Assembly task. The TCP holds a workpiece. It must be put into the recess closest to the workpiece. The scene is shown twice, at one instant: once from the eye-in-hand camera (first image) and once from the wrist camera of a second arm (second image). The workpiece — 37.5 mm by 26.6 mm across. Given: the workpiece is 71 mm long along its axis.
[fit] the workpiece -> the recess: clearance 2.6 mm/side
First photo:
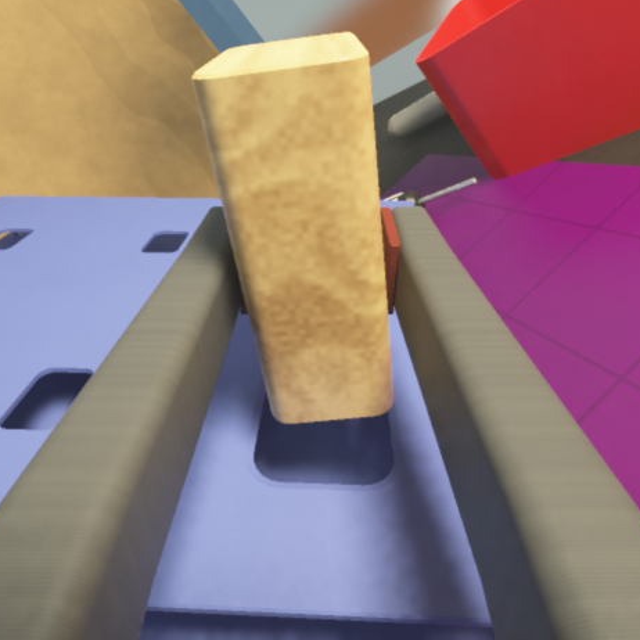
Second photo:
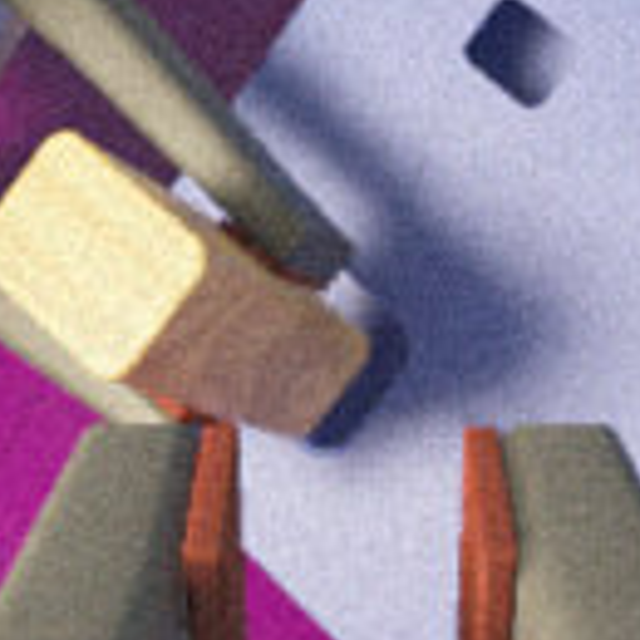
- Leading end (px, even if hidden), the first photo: (330, 358)
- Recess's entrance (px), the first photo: (325, 404)
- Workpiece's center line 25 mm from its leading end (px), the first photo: (317, 271)
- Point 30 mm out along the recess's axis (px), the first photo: (325, 304)
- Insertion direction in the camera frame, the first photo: [0.00, 0.91, 0.41]
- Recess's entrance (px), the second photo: (303, 338)
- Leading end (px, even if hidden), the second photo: (271, 341)
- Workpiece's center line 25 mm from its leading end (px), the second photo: (215, 314)
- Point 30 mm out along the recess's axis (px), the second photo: (233, 326)
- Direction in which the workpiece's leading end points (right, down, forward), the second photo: [0.37, 0.12, 0.92]
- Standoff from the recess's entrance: 14.0 mm
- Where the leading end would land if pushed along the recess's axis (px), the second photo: (303, 346)
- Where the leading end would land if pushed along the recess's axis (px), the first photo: (330, 401)

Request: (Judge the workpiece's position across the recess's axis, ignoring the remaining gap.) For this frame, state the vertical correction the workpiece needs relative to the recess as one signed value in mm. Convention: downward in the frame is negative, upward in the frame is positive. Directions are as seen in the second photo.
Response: +1.6 mm

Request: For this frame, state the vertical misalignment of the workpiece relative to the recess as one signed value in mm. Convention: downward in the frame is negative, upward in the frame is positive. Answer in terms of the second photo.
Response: -1.6 mm

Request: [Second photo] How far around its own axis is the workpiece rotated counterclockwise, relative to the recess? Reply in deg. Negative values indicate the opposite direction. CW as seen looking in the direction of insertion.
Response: 2

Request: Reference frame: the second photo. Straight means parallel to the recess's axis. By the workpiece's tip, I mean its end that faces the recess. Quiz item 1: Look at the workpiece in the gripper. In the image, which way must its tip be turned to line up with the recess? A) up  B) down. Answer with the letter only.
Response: A

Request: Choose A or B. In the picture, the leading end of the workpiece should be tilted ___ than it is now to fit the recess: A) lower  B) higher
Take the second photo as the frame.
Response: B

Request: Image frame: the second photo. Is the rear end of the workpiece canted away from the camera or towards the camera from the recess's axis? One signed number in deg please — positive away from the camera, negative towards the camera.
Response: -1

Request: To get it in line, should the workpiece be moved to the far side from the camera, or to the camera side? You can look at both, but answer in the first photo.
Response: To the camera side, 1.0 mm.

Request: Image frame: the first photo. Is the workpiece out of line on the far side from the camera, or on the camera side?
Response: On the far side from the camera, 1.0 mm.

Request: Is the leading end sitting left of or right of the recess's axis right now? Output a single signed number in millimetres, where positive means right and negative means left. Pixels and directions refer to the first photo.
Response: 1.3
